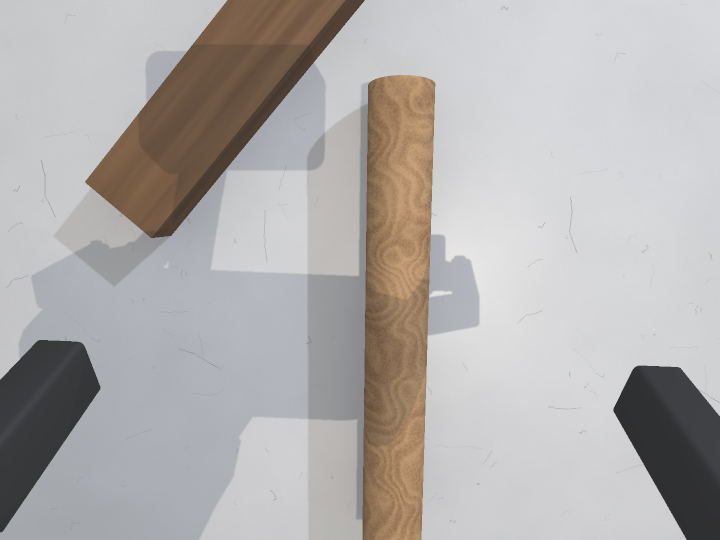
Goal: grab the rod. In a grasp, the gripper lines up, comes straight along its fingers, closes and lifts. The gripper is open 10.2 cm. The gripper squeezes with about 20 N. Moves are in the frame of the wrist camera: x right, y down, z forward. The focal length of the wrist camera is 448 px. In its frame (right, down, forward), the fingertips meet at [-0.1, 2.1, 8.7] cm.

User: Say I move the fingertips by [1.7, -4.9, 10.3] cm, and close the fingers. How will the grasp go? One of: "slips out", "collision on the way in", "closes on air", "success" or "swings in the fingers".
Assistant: success

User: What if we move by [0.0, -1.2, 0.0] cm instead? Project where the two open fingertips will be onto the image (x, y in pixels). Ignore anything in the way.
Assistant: [94, 302] and [621, 324]

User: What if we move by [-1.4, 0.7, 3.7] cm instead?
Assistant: [122, 362] and [490, 378]

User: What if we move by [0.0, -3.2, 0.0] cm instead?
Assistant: [94, 202] and [621, 224]

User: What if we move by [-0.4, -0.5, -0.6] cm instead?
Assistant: [55, 346] and [620, 370]
